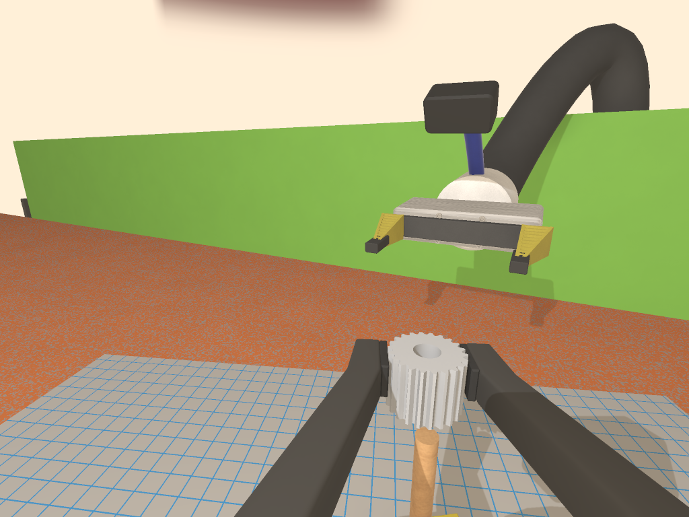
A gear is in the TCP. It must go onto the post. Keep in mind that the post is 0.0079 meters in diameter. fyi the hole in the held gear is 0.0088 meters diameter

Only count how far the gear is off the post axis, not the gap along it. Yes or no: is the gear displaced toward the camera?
No
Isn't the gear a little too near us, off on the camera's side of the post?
No
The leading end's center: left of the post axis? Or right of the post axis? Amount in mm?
Left, 2.2 mm
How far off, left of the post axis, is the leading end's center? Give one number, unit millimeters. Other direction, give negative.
2.2
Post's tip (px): x=427, y=435
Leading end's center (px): x=422, y=402
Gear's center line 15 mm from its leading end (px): x=426, y=362
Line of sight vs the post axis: 48°
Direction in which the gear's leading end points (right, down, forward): [-0.01, 0.96, 0.28]
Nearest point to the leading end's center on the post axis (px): x=429, y=407
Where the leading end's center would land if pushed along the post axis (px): x=420, y=430
